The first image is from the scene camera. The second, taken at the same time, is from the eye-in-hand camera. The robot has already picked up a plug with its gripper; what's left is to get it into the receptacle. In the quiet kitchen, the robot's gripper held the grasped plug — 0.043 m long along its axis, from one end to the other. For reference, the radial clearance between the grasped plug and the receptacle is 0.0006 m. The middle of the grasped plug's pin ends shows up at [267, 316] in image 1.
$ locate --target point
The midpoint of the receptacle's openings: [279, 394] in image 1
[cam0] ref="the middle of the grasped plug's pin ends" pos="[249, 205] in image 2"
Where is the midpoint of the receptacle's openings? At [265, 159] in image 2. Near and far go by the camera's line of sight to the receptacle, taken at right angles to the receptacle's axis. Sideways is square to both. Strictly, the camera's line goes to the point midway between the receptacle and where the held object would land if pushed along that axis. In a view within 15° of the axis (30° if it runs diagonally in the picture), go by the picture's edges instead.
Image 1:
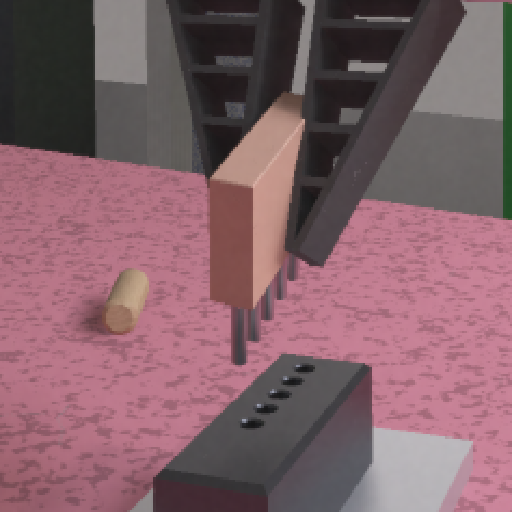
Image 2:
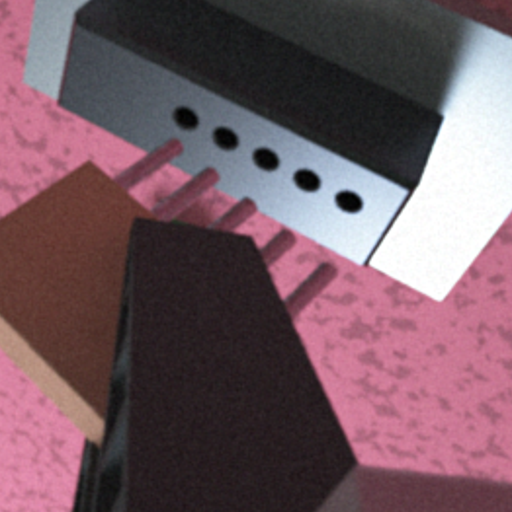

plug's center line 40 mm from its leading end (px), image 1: [268, 149]
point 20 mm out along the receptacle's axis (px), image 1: [278, 300]
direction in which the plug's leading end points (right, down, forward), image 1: [-0.01, 0.94, 0.33]
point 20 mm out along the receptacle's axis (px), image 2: [222, 229]
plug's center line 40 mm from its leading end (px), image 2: [61, 361]
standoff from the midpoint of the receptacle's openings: 15.6 mm
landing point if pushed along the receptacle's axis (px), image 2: [282, 151]
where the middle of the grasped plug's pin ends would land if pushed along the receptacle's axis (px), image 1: [268, 388]

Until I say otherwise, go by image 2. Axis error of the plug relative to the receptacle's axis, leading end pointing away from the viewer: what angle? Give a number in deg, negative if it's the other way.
-9

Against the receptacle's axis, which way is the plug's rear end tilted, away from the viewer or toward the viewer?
away

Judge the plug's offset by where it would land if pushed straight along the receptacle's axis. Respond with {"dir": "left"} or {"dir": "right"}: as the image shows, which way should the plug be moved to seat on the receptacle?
{"dir": "left"}

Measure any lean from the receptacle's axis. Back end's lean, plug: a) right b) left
b

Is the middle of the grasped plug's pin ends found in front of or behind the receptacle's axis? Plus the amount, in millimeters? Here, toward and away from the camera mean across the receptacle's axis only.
in front, 3.5 mm

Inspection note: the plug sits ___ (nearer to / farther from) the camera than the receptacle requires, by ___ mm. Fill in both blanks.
Nearer to, 3.5 mm

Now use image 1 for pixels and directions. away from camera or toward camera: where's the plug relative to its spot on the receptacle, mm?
away from camera, 3.0 mm

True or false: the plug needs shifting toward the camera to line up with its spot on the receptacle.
True

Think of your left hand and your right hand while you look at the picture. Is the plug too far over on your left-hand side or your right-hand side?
It's too far over on the left-hand side.
